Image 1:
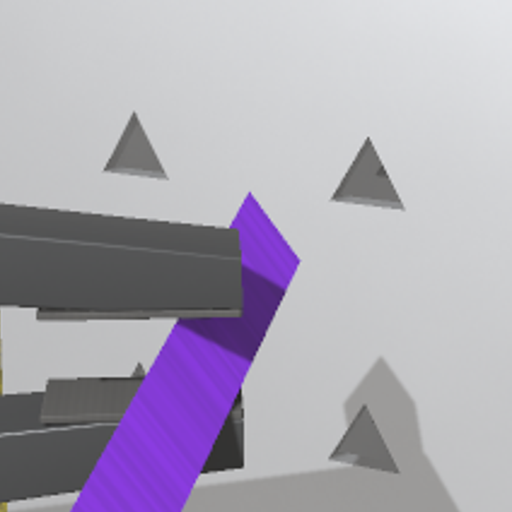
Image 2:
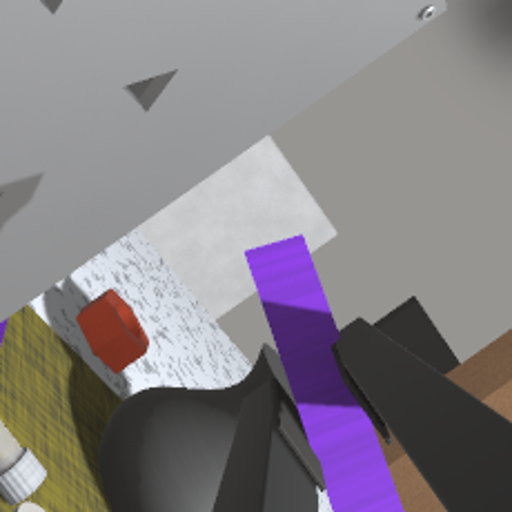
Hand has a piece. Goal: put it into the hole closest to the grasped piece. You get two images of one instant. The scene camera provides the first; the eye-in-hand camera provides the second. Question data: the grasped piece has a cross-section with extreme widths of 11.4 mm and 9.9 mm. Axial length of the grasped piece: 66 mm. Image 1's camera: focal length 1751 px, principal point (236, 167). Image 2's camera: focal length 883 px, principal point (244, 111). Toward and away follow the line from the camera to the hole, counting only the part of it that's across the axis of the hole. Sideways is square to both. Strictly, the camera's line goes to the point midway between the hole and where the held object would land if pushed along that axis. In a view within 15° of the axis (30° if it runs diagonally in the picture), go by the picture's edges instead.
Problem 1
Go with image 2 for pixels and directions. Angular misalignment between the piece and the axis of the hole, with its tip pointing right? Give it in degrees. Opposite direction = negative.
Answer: 14
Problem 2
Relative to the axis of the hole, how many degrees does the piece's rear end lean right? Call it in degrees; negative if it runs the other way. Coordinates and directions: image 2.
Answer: -14
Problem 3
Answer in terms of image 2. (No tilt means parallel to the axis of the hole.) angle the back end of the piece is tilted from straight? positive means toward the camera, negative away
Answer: -13°
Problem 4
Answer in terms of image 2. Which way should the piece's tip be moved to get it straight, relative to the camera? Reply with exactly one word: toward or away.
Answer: away
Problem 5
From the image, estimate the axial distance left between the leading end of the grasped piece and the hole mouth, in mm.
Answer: 40.0
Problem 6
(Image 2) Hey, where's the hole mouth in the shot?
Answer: (149, 89)
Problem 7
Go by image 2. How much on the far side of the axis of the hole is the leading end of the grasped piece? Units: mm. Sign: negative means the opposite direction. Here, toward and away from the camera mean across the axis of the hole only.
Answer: 1.8
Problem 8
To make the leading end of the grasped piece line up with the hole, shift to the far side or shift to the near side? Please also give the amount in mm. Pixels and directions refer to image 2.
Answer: 1.8 mm to the near side
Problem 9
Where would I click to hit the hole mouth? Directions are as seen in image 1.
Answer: (367, 182)
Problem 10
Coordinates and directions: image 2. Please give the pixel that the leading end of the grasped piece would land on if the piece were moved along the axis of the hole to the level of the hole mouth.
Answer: (163, 86)
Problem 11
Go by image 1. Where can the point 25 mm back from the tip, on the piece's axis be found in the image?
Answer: (196, 345)
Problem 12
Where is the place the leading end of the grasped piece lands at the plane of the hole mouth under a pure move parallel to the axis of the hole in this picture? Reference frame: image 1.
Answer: (380, 168)
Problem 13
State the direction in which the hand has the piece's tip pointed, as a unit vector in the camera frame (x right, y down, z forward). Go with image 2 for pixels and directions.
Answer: [-0.32, -0.90, 0.29]
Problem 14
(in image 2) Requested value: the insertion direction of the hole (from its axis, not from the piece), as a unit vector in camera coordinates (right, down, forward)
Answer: [-0.50, -0.72, 0.48]
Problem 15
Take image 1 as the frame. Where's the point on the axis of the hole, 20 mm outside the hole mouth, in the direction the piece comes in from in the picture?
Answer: (308, 215)
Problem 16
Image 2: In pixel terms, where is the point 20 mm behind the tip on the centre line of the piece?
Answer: (307, 359)
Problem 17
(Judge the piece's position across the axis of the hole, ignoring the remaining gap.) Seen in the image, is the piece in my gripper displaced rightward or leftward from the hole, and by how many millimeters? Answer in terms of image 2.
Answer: Rightward, 2.6 mm
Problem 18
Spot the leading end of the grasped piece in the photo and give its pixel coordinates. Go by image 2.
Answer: (267, 247)
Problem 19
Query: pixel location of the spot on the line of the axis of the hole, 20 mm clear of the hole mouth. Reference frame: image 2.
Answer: (198, 166)
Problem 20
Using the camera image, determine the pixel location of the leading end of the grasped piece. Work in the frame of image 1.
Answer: (254, 236)
